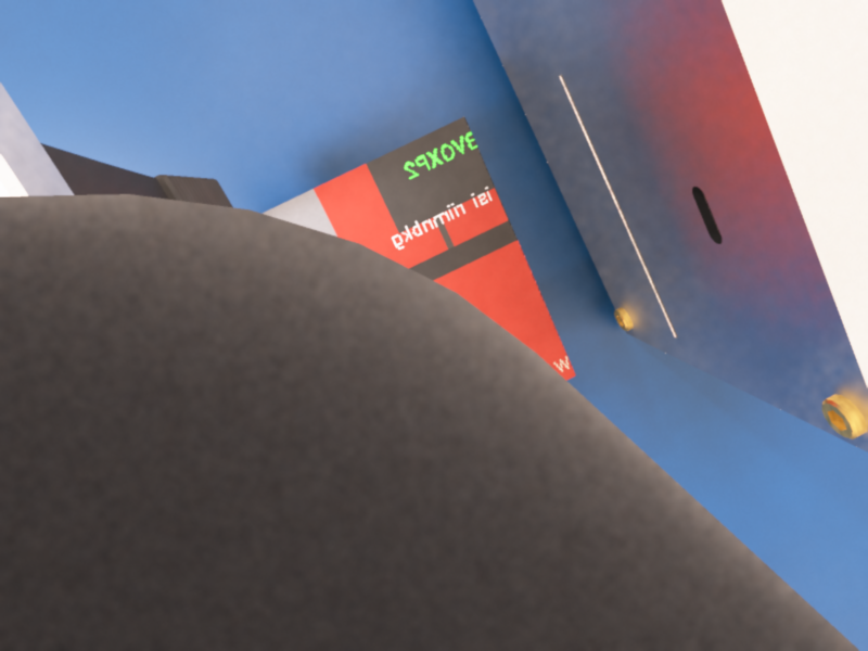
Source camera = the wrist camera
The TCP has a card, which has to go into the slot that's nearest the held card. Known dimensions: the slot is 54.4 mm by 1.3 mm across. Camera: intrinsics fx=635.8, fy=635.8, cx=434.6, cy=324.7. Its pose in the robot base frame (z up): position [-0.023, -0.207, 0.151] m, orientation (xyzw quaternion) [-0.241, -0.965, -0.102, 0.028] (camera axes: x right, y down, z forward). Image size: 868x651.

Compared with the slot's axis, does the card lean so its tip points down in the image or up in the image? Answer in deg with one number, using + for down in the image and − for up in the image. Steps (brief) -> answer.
Tip at (522, 252)
10 mm back along its center line: (475, 275)
If it were straight, that would be at (476, 277)
The difference has a component of 2.1 px up in the image
At about 5.29 px/mm, that's 2.1 / 5.29 = 0.4 mm
Its back end leans asin(0.4 / 10) = 2° that way, so its tip points down in the image
Answer: 2
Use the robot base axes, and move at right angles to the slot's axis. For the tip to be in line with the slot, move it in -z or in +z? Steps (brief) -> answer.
Move down in the image ≈ 2.2 mm, along [0.00, 0.98, 0.18]
Move away from the camera ≈ -1.2 mm, along [0.00, 0.18, -0.98]
z: 2.2 × 0.18 + -1.2 × -0.98 = 1.6 mm
Answer: +z
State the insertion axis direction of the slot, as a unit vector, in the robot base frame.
[-1.00, 0.00, 0.00]
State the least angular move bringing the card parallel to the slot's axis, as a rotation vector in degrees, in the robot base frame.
[0, 0, 2]
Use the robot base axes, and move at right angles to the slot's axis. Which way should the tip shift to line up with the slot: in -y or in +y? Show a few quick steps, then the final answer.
Move down in the image ≈ 2.2 mm, along [0.00, 0.98, 0.18]
Move away from the camera ≈ -1.2 mm, along [0.00, 0.18, -0.98]
y: 2.2 × 0.98 + -1.2 × 0.18 = 1.9 mm
Answer: +y
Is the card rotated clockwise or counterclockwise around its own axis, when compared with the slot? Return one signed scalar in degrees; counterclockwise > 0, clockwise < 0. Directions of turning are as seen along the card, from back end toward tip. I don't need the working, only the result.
-2
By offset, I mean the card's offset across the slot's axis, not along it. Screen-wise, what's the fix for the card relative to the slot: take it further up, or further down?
Take it further down on the screen.
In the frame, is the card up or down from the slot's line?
It's up from the line in the frame.
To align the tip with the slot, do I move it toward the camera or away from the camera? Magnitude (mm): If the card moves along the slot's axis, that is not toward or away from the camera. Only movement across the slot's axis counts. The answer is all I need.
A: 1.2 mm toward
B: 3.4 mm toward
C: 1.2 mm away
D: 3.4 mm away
A
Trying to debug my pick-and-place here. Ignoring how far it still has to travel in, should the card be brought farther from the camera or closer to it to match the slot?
Closer
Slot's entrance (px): (621, 213)
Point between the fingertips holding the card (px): (300, 357)
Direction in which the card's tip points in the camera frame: [0.90, -0.44, 0.01]
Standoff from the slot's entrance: 19.6 mm
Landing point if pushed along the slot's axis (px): (614, 203)
